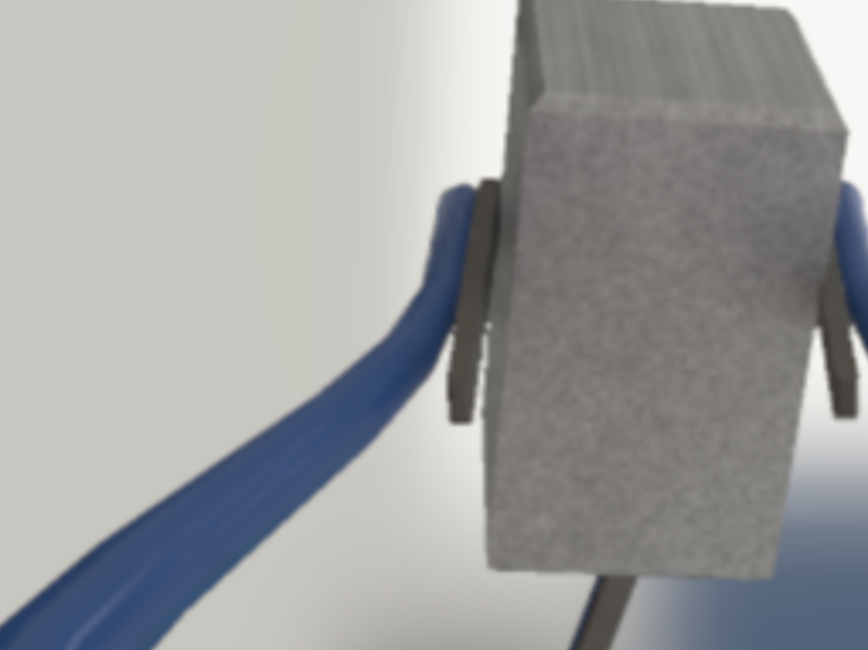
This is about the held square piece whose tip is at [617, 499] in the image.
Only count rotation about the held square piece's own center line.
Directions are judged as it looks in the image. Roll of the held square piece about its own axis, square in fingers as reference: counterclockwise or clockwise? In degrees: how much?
5° counterclockwise
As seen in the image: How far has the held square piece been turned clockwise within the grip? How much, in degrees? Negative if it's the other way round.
-5
